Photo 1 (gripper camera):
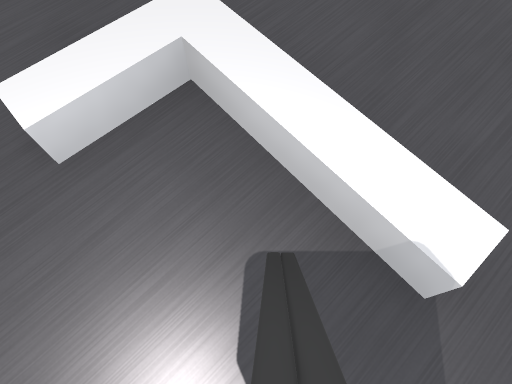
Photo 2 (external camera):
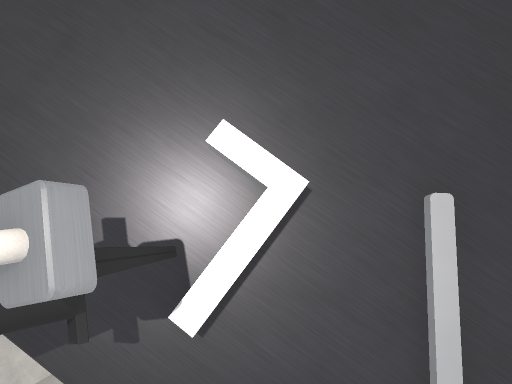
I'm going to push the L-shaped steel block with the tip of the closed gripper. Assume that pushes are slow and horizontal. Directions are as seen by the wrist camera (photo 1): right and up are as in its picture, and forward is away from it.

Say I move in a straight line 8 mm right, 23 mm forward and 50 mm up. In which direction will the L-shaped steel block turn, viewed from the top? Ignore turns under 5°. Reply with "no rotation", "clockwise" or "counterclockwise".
counterclockwise

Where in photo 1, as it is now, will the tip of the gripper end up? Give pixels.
(299, 103)

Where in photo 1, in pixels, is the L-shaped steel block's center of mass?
(234, 107)

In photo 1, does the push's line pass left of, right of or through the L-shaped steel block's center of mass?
Right of it

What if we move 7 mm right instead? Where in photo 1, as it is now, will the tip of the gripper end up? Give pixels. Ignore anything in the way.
(303, 257)
